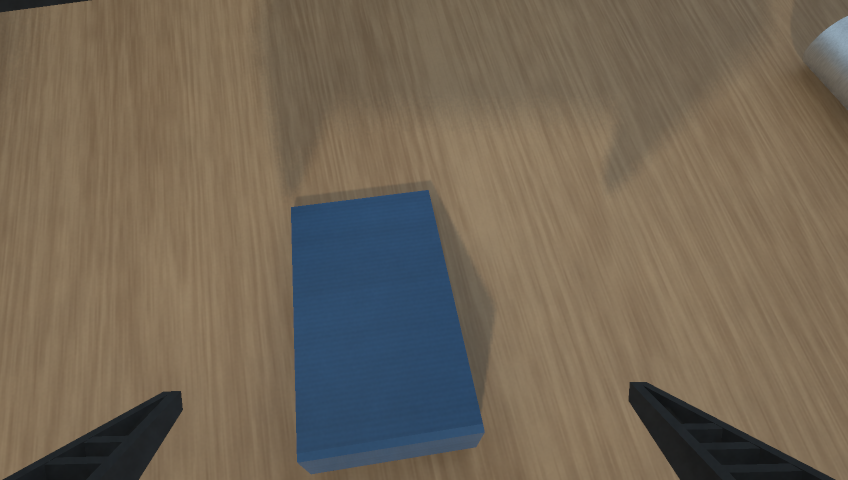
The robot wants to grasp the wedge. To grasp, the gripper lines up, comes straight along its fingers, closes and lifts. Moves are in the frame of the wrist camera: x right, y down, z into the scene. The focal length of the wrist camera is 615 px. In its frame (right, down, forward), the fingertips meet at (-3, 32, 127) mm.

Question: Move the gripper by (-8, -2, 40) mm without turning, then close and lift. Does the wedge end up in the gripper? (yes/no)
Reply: yes
